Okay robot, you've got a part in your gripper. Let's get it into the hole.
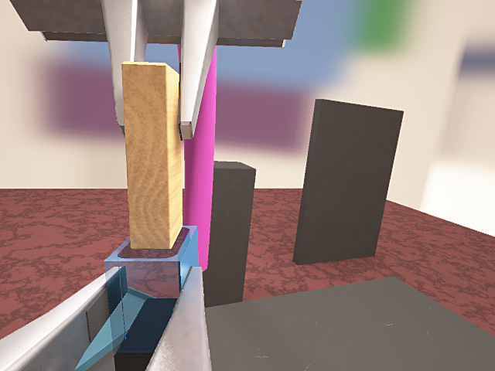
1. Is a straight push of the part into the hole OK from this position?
Not yet. Turn the part 2° clockwise, as seen from its tail end. Then guide it straight in.
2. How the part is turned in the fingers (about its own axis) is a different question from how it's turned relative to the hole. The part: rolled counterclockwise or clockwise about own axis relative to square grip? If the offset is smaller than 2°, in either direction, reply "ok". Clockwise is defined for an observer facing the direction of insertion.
Clockwise
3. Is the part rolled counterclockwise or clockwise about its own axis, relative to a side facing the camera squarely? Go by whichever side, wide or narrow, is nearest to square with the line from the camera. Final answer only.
Clockwise
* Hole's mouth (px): x=157, y=240
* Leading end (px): x=159, y=237
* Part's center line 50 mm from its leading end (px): x=155, y=114
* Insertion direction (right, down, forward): [0.00, 0.98, 0.21]
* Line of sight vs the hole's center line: 69°
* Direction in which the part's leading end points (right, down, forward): [-0.03, 0.98, 0.21]
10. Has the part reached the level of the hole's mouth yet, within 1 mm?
Yes
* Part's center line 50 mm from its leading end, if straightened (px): x=151, y=114
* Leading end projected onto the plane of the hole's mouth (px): x=159, y=238
